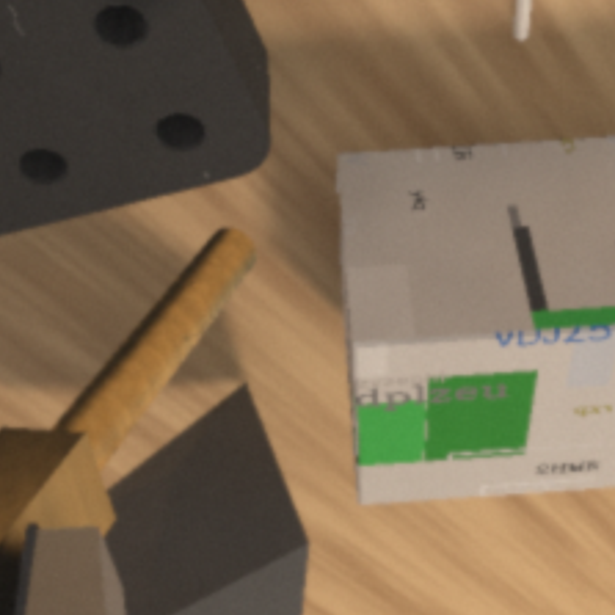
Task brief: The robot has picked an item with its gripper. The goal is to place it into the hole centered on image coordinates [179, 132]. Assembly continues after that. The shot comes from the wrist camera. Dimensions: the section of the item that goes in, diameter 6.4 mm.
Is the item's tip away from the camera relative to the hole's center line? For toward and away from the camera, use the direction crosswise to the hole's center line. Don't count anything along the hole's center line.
no
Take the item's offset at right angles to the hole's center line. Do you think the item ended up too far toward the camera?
Yes
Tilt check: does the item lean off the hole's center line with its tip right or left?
right
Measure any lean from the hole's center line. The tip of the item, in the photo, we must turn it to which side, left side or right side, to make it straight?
left
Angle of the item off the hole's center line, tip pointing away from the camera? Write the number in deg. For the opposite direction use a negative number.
17
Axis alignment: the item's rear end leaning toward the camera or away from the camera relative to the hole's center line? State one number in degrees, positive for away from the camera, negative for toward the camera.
-17
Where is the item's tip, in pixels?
(233, 249)
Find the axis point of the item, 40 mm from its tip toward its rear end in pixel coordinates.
(52, 479)
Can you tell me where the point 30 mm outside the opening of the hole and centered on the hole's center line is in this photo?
(168, 312)
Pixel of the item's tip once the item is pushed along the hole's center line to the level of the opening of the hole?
(234, 108)
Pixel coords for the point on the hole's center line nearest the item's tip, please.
(170, 274)
